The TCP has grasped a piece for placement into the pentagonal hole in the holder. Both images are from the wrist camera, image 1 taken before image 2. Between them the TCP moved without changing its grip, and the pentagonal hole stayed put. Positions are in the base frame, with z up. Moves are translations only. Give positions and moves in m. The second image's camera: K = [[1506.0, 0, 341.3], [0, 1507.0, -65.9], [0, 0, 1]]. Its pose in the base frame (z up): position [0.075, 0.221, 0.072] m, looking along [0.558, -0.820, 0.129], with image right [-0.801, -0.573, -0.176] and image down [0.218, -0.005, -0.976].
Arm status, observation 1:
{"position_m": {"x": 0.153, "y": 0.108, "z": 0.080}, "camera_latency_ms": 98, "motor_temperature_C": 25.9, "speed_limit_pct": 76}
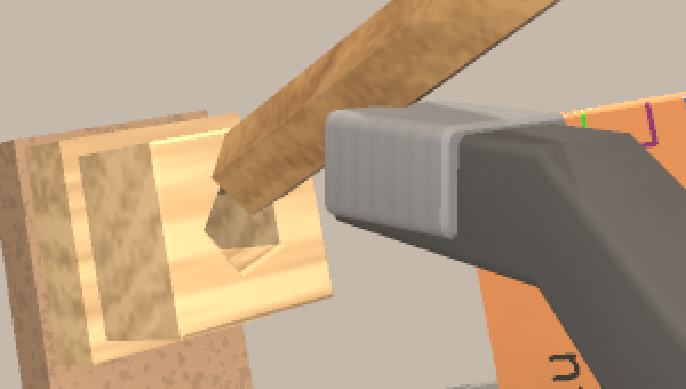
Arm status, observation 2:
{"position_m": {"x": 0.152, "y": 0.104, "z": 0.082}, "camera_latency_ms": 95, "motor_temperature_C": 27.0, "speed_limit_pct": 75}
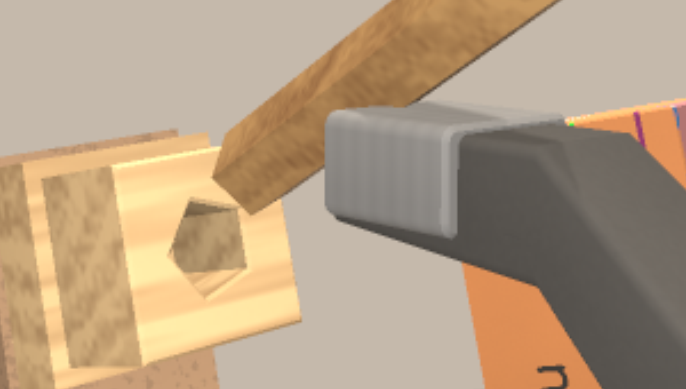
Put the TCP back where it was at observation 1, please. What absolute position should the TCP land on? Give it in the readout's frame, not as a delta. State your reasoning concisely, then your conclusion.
Now at {"x": 0.152, "y": 0.104, "z": 0.082}
Move by {"x": 0.001, "y": 0.004, "z": -0.002}
x: 0.152 + 0.001 = 0.153
y: 0.104 + 0.004 = 0.108
z: 0.082 - 0.002 = 0.080
So: {"x": 0.153, "y": 0.108, "z": 0.080}
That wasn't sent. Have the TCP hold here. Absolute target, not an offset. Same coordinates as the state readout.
{"x": 0.152, "y": 0.104, "z": 0.082}
